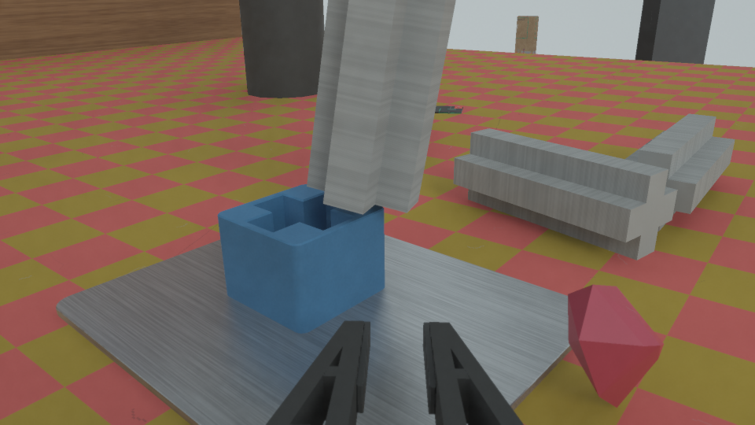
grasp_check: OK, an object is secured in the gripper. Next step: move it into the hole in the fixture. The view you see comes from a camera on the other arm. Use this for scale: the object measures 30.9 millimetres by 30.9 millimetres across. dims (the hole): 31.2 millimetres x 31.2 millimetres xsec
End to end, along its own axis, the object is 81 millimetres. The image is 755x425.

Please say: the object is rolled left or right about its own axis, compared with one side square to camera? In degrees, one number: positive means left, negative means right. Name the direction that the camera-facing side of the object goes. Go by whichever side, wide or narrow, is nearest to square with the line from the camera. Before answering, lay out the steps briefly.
Across its tip, its midline runs from (315, 181) to (412, 207)
Square to the camera, that would run from (310, 186) to (414, 201)
So it's rolled about 18° left
Answer: +18

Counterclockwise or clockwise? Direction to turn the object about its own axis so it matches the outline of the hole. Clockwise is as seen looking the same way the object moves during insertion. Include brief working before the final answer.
Across its tip, its midline runs from (315, 181) to (412, 207)
Matched to the hole, that would run from (326, 177) to (403, 211)
So it's rolled about 22° counterclockwise
Answer: Clockwise

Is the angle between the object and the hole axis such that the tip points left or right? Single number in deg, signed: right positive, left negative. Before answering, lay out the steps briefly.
Tip at (362, 194)
50 mm back along its center line: (389, 16)
If it were straight, that would be at (358, 14)
The difference has a component of 31.2 px right
At about 3.79 px/mm, that's 31.2 / 3.79 = 8.2 mm
Its top leans asin(8.2 / 50) = 9° that way, so its tip points left
Answer: -9

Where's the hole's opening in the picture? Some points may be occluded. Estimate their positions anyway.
(301, 210)

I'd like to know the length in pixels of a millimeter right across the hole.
3.4

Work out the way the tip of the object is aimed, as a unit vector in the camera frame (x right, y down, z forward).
[-0.15, 0.92, 0.35]

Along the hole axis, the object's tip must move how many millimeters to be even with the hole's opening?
4.6 mm

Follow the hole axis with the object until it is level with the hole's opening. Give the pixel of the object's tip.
(363, 208)

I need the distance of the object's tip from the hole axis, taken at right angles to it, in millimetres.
18.3 mm
